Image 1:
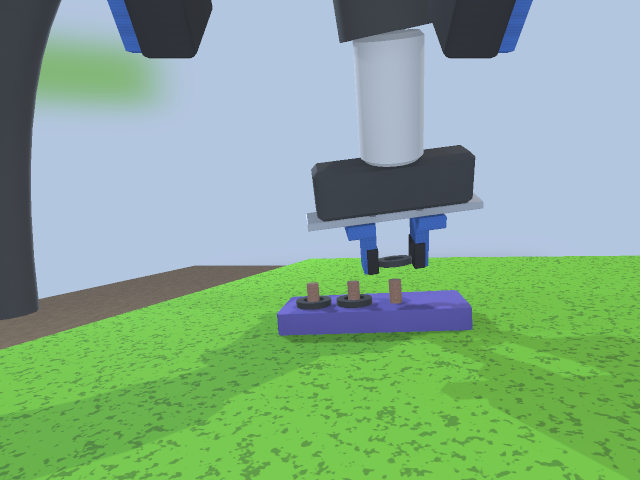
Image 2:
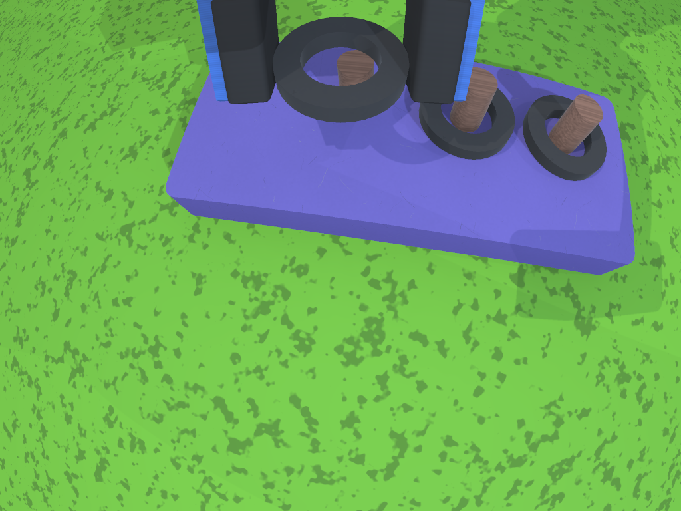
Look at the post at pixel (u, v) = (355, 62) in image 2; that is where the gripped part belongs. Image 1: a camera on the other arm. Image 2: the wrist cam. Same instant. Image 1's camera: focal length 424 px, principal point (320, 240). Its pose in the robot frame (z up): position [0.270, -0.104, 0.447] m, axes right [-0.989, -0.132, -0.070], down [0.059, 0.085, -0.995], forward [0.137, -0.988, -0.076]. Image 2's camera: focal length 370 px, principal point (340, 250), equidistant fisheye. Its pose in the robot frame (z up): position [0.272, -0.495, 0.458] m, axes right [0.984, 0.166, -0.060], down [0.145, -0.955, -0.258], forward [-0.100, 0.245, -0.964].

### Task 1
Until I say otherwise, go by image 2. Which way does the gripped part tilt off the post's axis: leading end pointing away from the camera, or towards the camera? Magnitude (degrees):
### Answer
Towards, 1°
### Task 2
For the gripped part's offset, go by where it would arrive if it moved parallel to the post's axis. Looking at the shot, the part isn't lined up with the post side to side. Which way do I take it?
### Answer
Right
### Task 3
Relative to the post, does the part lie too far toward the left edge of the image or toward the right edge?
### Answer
It lies too far toward the left edge.
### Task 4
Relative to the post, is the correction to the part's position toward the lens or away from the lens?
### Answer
Away from the lens
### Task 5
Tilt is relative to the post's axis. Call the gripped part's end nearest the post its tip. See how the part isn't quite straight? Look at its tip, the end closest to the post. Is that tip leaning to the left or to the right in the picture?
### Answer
Left
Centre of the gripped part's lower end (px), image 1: (394, 264)
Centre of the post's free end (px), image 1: (394, 279)
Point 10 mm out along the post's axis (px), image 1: (394, 266)
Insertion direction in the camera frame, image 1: [0.07, 0.99, 0.08]
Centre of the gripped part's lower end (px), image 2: (340, 72)
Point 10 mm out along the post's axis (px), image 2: (354, 33)
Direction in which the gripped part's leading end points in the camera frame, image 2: [0.00, 0.28, 0.96]
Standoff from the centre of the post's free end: 10.0 mm
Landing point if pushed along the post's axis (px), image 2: (343, 100)
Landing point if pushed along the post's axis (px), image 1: (395, 276)
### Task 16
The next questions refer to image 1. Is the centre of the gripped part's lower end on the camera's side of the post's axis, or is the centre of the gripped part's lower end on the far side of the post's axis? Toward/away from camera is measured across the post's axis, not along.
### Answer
Far side
